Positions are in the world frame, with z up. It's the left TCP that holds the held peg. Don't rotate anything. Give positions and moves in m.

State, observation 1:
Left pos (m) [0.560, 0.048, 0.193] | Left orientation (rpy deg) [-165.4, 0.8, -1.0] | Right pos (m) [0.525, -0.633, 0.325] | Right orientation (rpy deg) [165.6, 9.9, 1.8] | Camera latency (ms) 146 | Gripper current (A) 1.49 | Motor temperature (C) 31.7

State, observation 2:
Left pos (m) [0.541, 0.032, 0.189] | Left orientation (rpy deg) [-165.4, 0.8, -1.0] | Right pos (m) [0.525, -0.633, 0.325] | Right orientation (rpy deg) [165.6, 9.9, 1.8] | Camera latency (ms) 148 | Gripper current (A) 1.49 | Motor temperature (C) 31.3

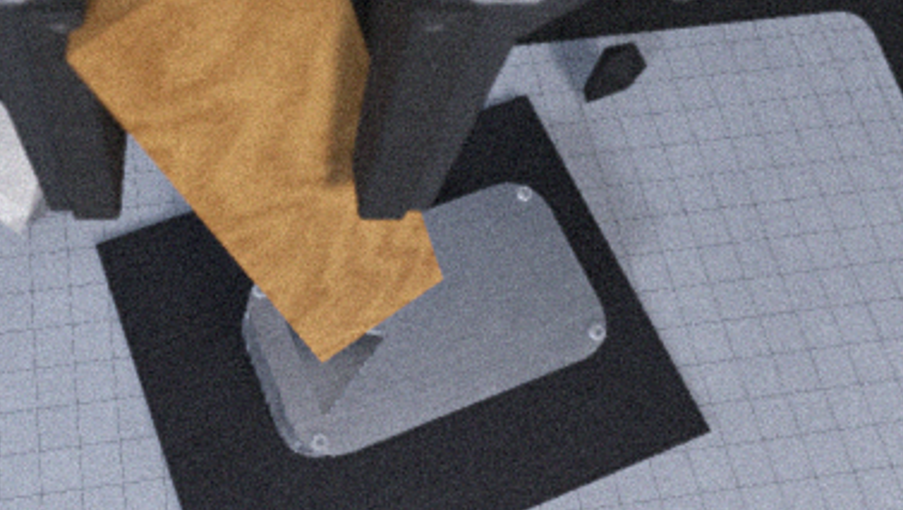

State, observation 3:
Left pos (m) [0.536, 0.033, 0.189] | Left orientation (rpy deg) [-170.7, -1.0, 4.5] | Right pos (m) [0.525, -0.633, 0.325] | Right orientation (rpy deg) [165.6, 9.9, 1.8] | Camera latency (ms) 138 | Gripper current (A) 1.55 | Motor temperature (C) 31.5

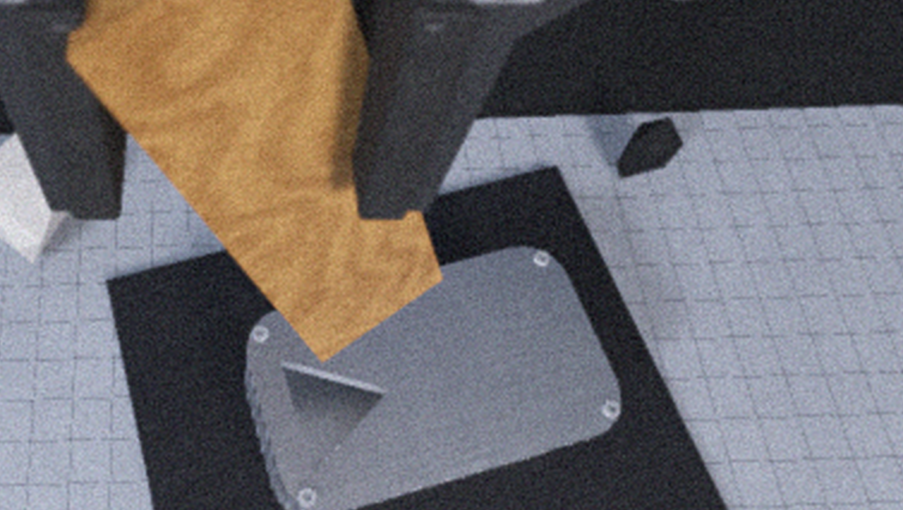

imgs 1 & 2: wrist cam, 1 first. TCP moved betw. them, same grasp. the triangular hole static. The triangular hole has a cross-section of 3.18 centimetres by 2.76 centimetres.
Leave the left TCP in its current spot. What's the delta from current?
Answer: [0.000, 0.000, 0.000]
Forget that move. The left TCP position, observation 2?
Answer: [0.541, 0.032, 0.189]
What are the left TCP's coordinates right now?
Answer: [0.536, 0.033, 0.189]
